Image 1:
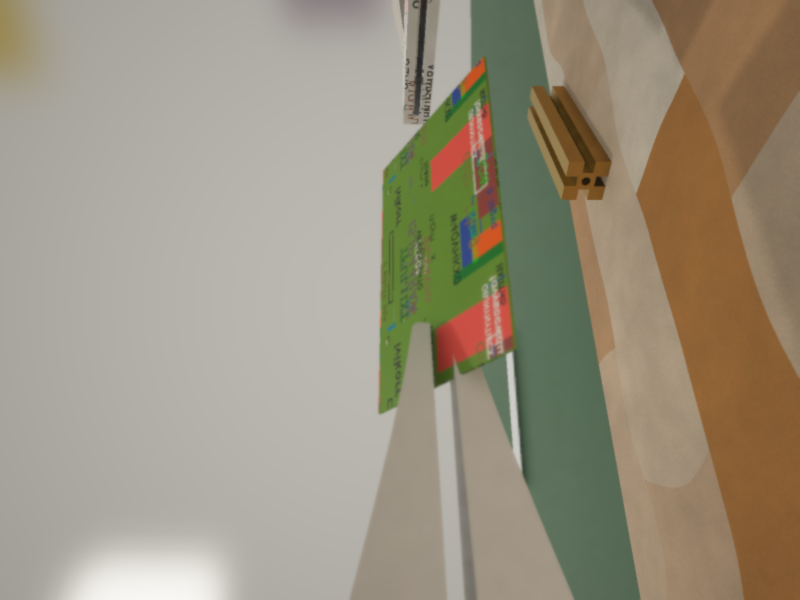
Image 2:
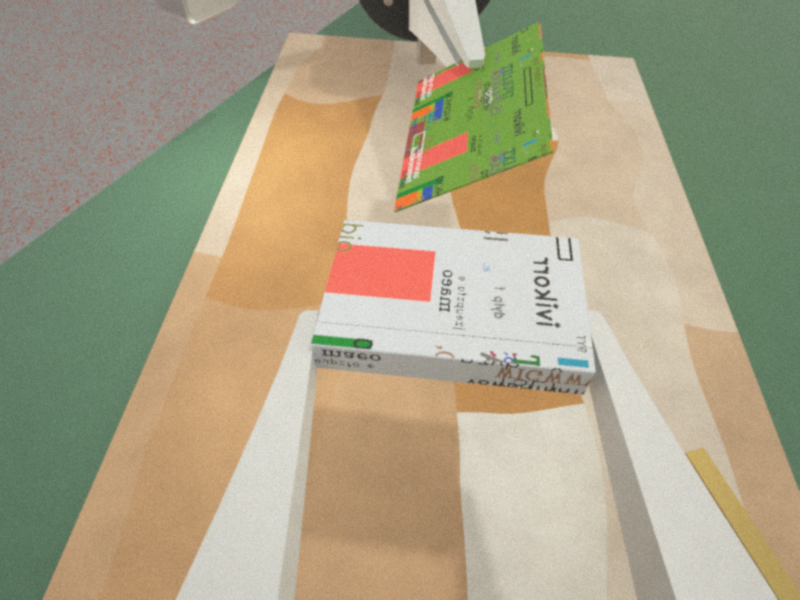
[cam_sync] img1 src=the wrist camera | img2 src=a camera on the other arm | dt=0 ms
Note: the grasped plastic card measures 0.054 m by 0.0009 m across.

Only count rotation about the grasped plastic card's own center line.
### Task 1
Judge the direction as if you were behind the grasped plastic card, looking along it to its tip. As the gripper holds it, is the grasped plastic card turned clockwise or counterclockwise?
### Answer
Clockwise
